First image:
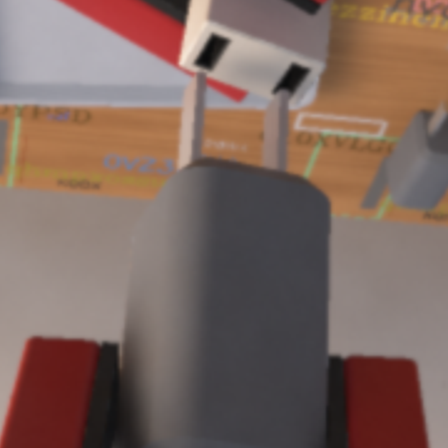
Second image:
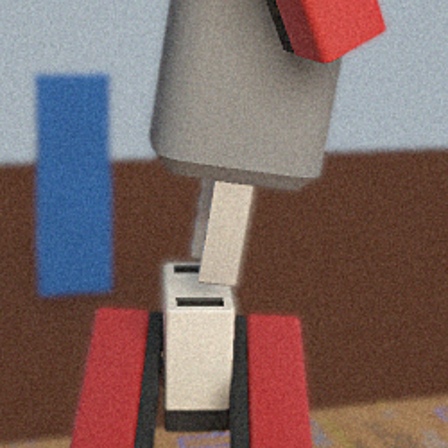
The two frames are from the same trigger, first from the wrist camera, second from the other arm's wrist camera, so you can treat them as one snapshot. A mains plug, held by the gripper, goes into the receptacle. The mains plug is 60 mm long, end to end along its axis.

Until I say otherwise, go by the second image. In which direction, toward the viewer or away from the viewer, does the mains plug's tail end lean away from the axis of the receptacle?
Away

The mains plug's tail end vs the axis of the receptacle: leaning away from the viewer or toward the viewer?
Away

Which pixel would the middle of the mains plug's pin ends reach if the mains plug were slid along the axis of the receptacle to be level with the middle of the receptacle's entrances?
[211, 287]

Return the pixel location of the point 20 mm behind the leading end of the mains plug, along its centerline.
[231, 159]

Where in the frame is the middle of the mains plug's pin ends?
[211, 271]

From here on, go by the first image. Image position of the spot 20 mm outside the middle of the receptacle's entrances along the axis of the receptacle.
[236, 174]

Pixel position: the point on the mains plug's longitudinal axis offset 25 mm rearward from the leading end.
[227, 245]

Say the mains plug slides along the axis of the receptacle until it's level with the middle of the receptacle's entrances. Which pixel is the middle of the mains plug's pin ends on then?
[239, 73]

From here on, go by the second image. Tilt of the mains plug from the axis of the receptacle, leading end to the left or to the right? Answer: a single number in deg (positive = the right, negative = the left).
-7.5

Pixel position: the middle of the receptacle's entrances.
[197, 285]

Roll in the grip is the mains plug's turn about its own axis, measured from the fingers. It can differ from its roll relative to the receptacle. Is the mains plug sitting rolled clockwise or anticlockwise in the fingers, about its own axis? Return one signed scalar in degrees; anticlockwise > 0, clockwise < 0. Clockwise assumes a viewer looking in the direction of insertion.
-17.9

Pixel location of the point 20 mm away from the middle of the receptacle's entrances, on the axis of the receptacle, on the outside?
[201, 177]

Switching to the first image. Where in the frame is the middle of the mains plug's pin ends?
[236, 89]

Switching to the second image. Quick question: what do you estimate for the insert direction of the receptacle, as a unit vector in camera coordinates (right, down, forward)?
[-0.03, 0.94, 0.34]

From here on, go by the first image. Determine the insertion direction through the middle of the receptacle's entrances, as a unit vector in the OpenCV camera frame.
[0.11, -0.77, 0.62]

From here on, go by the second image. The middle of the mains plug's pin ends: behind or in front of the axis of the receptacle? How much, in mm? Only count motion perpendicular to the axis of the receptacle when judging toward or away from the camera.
0.9 mm in front

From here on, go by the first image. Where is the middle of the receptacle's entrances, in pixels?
[251, 67]

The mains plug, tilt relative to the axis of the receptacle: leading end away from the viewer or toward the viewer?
Toward
